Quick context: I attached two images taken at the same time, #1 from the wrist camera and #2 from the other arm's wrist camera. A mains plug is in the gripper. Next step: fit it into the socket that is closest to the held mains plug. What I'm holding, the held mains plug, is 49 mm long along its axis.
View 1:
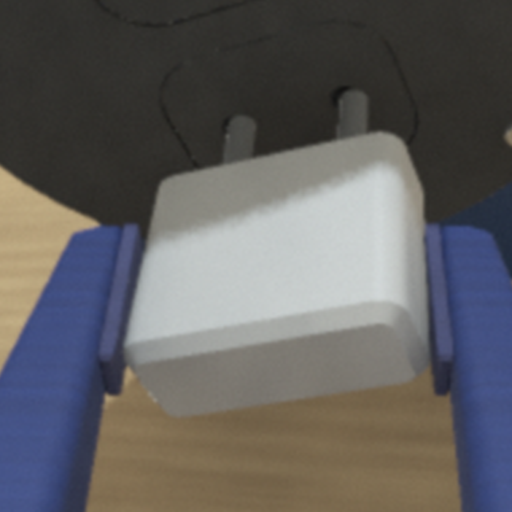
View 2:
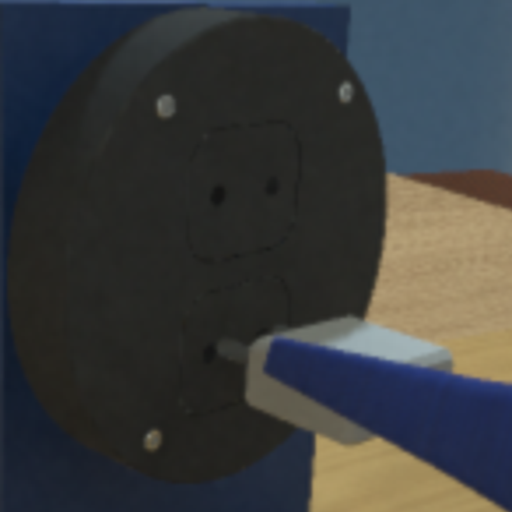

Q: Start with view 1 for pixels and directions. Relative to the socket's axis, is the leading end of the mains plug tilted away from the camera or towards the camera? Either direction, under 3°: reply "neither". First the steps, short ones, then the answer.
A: Leading end at (297, 111)
30 mm back along its center line: (284, 256)
If it were straight, that would be at (293, 254)
The difference has a component of 2.8 px away from the camera
At about 4.82 px/mm, that's 2.8 / 4.82 = 0.6 mm
Its rear end leans asin(0.6 / 30) = 1° that way, so its leading end points towards the camera
Answer: neither
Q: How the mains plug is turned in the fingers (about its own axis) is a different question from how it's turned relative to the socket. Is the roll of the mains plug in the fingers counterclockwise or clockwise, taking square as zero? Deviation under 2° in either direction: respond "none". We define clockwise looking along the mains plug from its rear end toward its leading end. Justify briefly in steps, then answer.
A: Across its leading end, its midline runs from (230, 126) to (366, 95)
Square in the fingers, that would run from (225, 109) to (369, 113)
So it's rolled about 19° counterclockwise
Answer: counterclockwise
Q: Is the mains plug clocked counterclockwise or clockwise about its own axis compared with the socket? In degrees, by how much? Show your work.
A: Across its leading end, its midline runs from (230, 126) to (366, 95)
Matched to the socket, that would run from (231, 127) to (366, 94)
So it's rolled about 1° clockwise
Answer: 1° clockwise
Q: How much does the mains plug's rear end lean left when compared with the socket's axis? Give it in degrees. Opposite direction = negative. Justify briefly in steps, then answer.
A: Leading end at (297, 111)
30 mm back along its center line: (284, 256)
If it were straight, that would be at (293, 254)
The difference has a component of 8.8 px left
At about 7.26 px/mm, that's 8.8 / 7.26 = 1.2 mm
Its rear end leans asin(1.2 / 30) = 2° that way, so its leading end points right
Answer: 2
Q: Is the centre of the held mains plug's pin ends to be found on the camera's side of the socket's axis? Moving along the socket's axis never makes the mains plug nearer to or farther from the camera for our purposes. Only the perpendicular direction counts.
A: yes
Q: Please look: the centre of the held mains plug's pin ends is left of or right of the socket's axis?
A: right
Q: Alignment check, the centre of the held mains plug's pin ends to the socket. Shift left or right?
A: left
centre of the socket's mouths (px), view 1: (290, 112)
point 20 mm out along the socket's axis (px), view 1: (286, 201)
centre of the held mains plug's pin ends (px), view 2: (249, 339)
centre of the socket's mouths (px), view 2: (236, 345)
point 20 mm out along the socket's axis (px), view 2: (298, 367)
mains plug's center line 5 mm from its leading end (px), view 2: (263, 344)
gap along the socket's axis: 2.3 mm
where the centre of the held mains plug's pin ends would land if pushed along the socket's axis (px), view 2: (242, 336)
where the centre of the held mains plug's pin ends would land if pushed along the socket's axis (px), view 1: (297, 102)
